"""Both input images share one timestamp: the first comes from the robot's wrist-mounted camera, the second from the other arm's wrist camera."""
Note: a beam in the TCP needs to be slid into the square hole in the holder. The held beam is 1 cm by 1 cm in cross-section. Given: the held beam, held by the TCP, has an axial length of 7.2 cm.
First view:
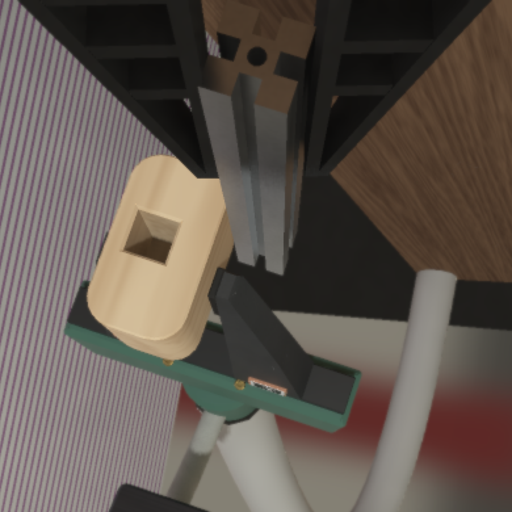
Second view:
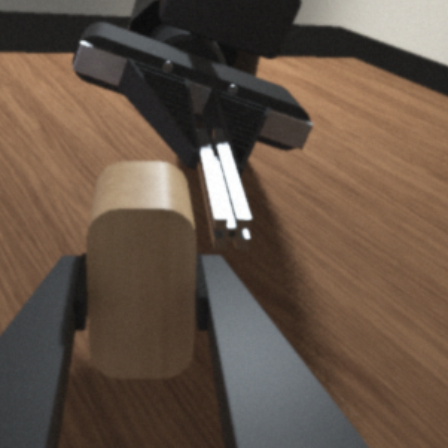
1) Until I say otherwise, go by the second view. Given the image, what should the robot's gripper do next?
Tilt the beam's rear end 3 degrees away from the camera, pivoting on its tip. Move the beam 27 mm left and 6 mm towards the camera. Then slide it straight in.
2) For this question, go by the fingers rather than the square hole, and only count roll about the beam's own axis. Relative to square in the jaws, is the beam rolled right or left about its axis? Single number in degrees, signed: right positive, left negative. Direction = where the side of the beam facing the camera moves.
-19
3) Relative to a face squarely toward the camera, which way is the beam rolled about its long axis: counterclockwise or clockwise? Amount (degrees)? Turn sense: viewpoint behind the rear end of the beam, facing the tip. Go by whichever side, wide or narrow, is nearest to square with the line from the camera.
Counterclockwise, 15 degrees
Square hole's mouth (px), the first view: [151, 235]
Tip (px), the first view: [267, 246]
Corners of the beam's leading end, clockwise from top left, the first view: [252, 217], [297, 231], [282, 275], [238, 261]
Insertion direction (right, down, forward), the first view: [0.01, 0.10, 0.99]
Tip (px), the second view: [232, 234]
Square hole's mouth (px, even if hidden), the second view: [132, 243]
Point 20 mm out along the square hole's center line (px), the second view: [133, 212]
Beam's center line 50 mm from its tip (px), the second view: [214, 163]
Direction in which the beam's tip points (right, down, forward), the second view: [0.00, 0.36, -0.93]
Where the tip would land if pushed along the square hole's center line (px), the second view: [237, 252]
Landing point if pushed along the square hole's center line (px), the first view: [267, 262]
